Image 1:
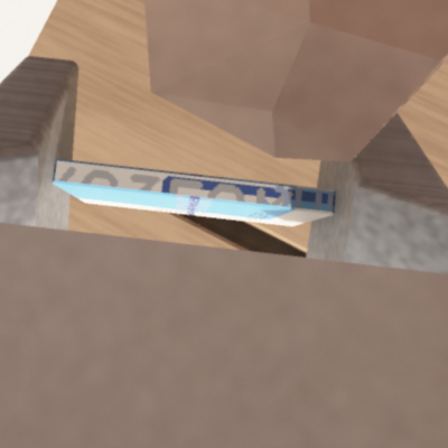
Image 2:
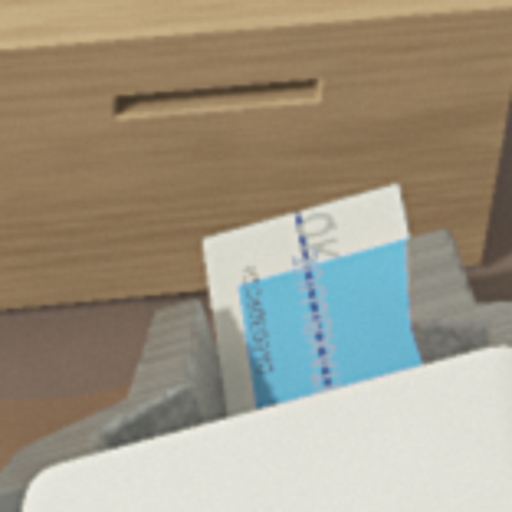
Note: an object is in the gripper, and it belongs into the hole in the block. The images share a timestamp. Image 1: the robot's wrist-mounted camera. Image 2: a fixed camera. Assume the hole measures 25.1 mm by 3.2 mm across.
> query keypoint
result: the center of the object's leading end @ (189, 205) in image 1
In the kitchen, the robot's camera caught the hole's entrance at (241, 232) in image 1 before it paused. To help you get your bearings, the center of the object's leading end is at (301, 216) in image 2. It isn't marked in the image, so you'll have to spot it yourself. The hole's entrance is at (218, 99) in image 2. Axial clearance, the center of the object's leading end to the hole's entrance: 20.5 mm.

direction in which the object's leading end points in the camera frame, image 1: [0.02, 0.18, 0.98]
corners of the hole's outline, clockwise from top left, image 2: (117, 98), (319, 81), (317, 100), (116, 117)
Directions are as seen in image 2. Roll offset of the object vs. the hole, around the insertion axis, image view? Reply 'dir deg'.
ccw 20
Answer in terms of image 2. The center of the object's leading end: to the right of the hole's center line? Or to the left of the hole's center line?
right
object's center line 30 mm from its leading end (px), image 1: (193, 187)
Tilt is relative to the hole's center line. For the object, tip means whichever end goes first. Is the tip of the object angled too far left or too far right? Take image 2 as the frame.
Too far right
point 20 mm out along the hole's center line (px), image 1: (239, 231)
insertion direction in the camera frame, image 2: [-0.15, -0.70, 0.70]
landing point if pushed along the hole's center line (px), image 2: (269, 95)
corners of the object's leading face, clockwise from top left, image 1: (87, 184), (294, 207), (292, 226), (85, 202)
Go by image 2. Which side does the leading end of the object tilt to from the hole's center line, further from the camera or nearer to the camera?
nearer
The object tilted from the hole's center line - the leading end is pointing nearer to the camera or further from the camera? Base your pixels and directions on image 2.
nearer
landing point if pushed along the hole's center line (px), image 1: (198, 210)
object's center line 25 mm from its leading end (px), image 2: (331, 386)
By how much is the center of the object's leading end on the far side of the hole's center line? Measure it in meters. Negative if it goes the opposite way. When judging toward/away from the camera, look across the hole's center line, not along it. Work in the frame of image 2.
+0.0016
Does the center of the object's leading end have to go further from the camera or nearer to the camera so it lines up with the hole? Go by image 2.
nearer
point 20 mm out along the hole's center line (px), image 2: (247, 217)
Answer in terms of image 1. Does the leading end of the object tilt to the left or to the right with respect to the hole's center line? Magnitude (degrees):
left, 4°
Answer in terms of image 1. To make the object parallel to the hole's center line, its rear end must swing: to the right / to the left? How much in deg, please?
left, 4°
